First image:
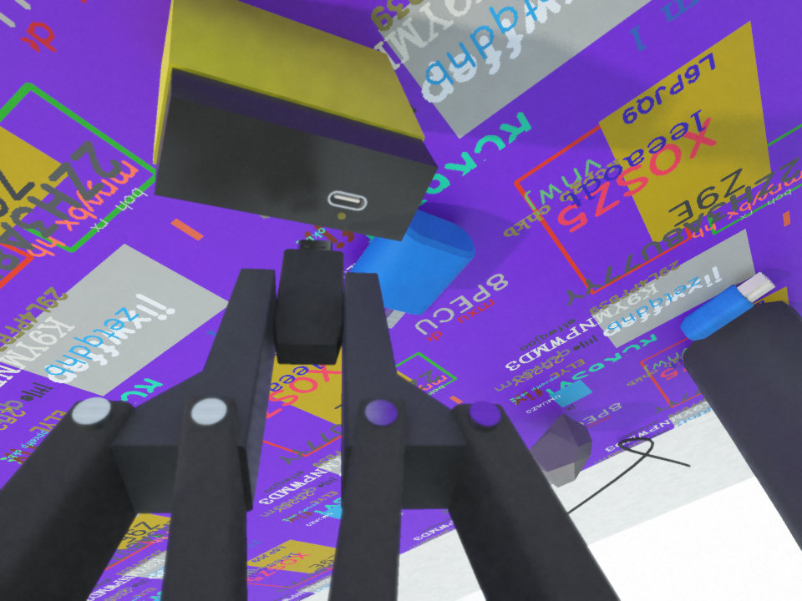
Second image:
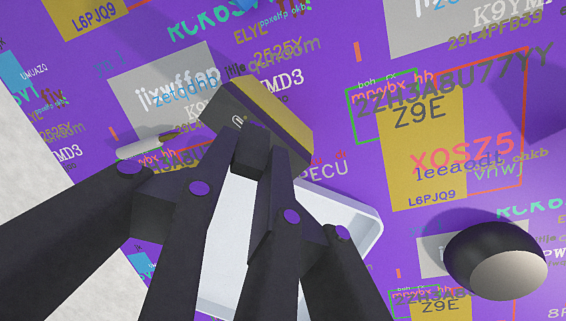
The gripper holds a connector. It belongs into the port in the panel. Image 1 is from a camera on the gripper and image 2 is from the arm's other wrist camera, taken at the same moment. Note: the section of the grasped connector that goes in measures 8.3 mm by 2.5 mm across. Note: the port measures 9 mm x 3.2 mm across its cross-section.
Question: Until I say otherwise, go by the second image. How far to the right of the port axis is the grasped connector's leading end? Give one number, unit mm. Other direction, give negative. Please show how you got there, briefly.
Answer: Tip at [256, 124], port at [240, 123]
Gap along the axis ≈ 7.6 mm
Pushed straight in, it lands at [260, 120]
Its miss has a component of 20.5 px to the right
Scale that way ≈ 1.87 px/mm
Offset = 20.5 / 1.87 = 11.0 mm
Final answer: 11.0
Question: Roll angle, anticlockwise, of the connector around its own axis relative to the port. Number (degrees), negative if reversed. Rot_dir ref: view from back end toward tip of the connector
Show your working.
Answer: Across its tip, its midline runs from [248, 121] to [264, 127]
Matched to the port, that would run from [250, 119] to [263, 129]
So it's rolled about 17° anticlockwise
Final answer: 17
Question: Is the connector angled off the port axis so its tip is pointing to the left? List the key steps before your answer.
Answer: Tip at [256, 124]
30 mm back along its center line: [249, 159]
If it were straight, that would be at [236, 149]
The difference has a component of 11.9 px to the right
At about 2.59 px/mm, that's 11.9 / 2.59 = 4.6 mm
Its back end leans asin(4.6 / 30) = 9° that way, so its tip points to the left
Final answer: Yes
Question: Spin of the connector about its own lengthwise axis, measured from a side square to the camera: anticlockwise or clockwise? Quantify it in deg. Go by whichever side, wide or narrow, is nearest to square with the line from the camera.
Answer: Clockwise, 10 degrees
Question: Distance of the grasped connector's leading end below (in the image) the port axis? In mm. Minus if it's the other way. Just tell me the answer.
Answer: -2.2
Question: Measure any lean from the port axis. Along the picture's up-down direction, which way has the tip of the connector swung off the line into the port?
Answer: Upward
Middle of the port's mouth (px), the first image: [347, 200]
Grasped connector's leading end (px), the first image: [315, 243]
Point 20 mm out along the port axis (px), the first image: [365, 251]
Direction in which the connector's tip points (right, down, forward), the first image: [-0.08, -0.63, 0.77]
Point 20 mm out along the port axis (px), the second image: [226, 136]
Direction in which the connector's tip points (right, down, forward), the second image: [0.00, -0.57, 0.82]
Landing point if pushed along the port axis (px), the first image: [310, 225]
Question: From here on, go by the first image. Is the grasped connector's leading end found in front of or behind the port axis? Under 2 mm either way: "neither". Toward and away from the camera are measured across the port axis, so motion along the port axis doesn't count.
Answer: Behind
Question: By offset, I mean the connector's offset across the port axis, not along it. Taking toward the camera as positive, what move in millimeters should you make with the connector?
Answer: 3.9 mm
